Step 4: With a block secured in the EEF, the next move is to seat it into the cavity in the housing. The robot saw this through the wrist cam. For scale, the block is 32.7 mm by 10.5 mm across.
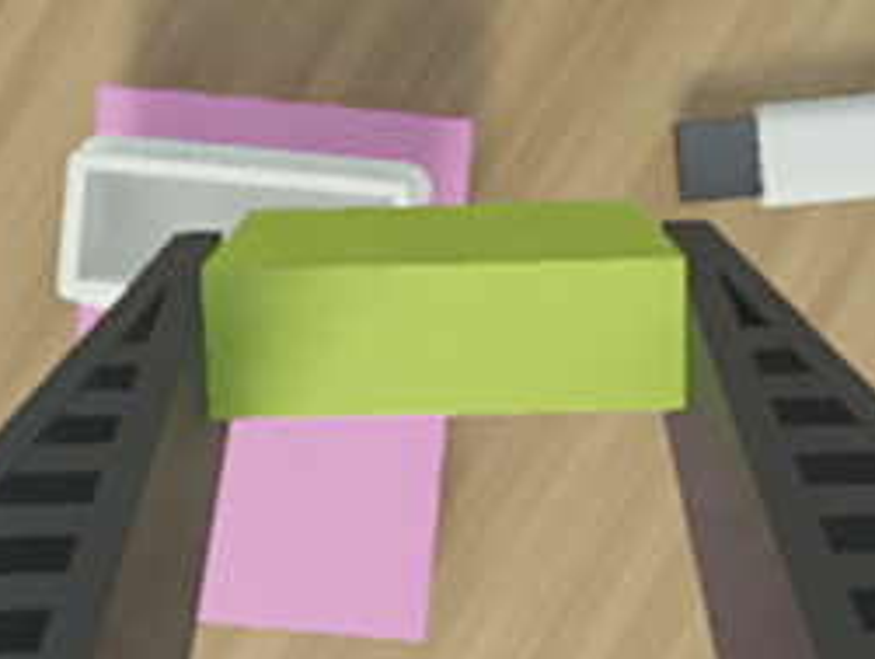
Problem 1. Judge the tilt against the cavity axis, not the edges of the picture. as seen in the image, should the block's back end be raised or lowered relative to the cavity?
it should be raised.
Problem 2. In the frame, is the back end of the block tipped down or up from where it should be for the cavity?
down
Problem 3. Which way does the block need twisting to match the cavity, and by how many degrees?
Clockwise, 6.7°
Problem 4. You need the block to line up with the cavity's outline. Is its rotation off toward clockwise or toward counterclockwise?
It's off toward counterclockwise.
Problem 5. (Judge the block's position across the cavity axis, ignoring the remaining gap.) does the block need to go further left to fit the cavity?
yes
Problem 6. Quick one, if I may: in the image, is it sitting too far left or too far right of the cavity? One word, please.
right
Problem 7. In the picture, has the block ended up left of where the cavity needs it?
No
